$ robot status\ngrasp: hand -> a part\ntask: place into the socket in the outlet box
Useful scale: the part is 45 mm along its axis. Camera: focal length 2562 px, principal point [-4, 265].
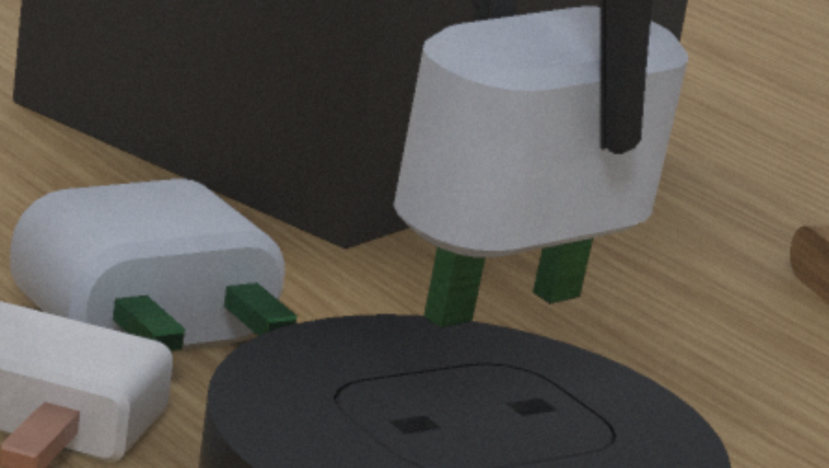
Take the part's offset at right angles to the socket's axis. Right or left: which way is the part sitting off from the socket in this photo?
right
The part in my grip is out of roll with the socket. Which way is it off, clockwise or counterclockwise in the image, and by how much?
Counterclockwise, by 7°.
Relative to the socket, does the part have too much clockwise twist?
No.
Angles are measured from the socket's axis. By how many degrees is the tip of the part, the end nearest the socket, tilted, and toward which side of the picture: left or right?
2° to the left
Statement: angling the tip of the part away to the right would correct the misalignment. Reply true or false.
true
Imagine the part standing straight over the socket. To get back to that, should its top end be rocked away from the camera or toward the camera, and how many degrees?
Away from the camera, 3 degrees.
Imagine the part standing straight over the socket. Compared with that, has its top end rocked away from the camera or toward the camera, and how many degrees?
Toward the camera, 3 degrees.
